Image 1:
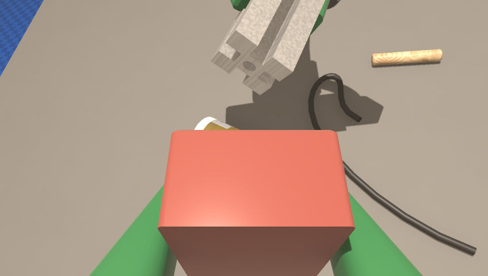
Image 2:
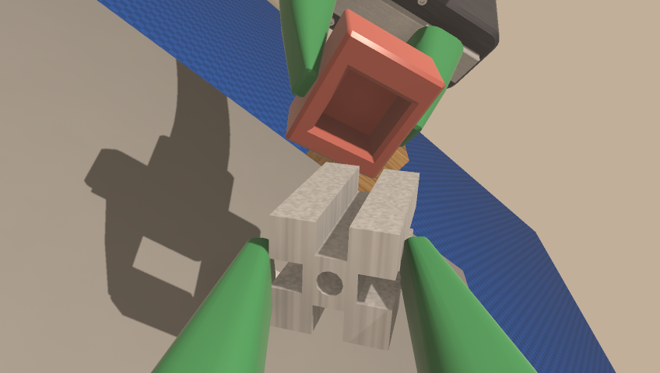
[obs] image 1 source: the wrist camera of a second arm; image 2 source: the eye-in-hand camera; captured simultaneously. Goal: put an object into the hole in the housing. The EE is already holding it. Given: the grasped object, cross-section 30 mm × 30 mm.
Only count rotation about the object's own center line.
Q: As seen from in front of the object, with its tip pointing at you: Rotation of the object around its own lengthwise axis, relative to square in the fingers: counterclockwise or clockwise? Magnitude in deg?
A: counterclockwise, 3°

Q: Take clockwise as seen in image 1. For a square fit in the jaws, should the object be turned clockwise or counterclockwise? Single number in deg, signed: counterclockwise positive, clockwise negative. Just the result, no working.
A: -3

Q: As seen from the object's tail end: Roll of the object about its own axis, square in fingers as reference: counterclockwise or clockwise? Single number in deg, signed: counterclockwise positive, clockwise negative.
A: -3
